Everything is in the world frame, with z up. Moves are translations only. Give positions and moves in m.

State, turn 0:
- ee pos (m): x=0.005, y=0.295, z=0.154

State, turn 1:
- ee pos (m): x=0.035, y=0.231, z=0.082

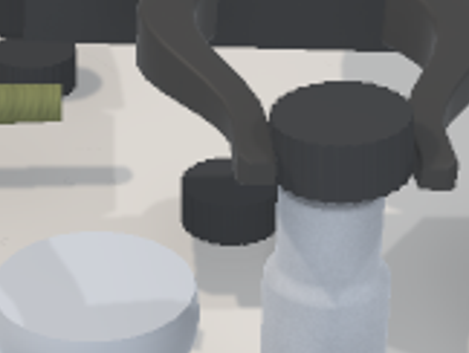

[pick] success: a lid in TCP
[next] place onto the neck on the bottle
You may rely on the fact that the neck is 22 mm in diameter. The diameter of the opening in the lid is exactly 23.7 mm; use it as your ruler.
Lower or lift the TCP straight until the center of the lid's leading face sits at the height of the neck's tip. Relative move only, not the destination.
x=0.000, y=0.000, z=-0.005
